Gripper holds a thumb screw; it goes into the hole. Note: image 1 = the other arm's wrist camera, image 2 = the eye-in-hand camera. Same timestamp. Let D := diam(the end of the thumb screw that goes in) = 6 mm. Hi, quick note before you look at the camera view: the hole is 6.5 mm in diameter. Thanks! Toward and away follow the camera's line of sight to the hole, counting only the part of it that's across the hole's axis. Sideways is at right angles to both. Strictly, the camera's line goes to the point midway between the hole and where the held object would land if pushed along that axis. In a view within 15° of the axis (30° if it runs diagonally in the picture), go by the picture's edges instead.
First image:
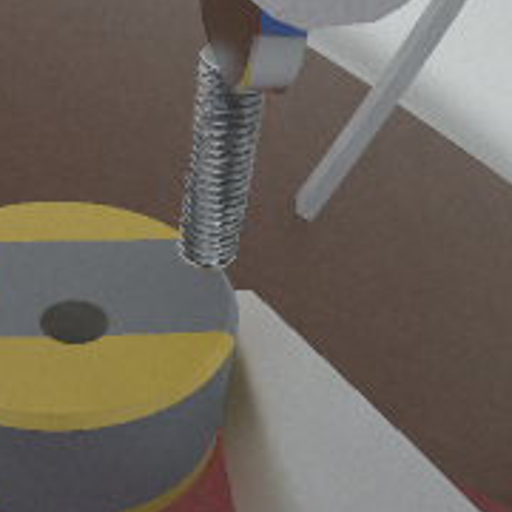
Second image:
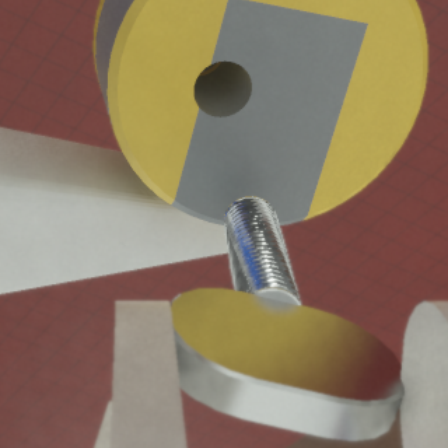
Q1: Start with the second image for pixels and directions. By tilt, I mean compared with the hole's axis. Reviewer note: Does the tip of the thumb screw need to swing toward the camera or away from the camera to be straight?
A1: The tip needs to swing 6° toward the camera.

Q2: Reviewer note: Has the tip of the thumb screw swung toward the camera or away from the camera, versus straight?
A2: The tip has swung 6° away from the camera.

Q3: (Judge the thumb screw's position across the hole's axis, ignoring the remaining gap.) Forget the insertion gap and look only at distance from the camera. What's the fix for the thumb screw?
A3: Move it toward the camera.

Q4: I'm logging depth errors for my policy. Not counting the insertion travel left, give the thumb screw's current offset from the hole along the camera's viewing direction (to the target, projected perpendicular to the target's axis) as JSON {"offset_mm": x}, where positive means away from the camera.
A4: {"offset_mm": 13.7}

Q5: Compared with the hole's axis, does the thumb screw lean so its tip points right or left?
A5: right
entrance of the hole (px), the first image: (74, 321)
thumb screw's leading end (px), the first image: (206, 251)
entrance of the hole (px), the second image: (222, 89)
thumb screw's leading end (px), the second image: (250, 219)
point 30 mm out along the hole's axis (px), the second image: (300, 213)
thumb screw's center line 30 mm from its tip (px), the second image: (283, 369)
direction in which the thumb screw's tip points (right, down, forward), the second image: [0.03, -0.32, 0.95]
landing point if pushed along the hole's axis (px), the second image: (242, 205)
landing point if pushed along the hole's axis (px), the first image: (202, 281)

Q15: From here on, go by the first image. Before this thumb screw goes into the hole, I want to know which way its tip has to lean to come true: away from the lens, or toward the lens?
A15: Toward the lens

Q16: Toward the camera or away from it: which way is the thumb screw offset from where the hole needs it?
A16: Away

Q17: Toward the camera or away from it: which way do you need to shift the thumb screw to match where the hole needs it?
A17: Toward
